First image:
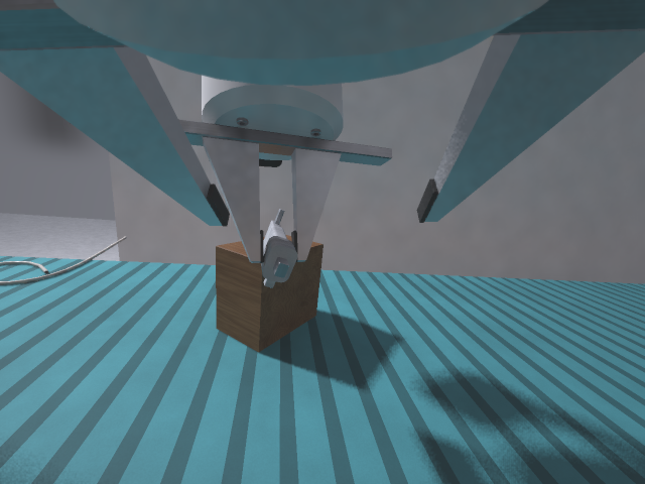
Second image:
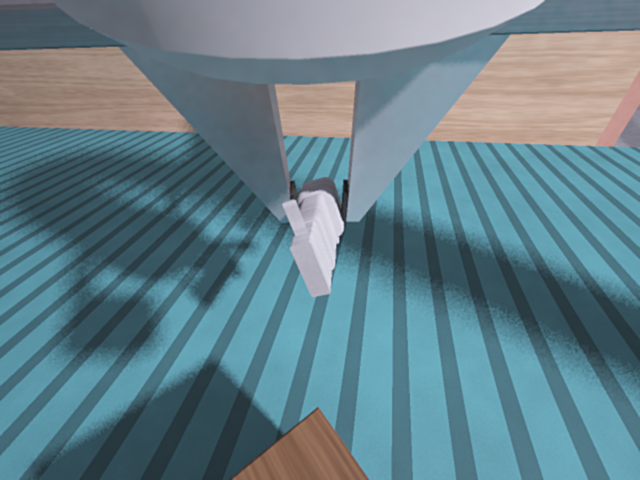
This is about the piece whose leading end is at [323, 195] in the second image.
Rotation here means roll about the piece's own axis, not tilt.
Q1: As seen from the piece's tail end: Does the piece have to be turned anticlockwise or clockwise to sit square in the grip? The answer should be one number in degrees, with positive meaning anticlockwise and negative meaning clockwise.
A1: -17
